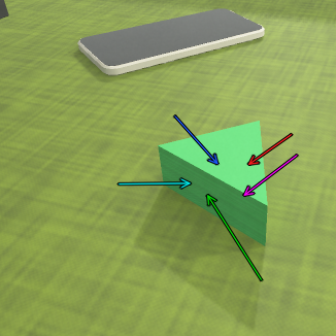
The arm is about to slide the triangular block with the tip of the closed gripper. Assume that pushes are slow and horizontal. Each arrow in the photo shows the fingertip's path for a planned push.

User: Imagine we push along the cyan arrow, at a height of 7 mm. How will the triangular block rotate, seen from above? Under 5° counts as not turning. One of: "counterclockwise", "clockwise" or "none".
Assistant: clockwise
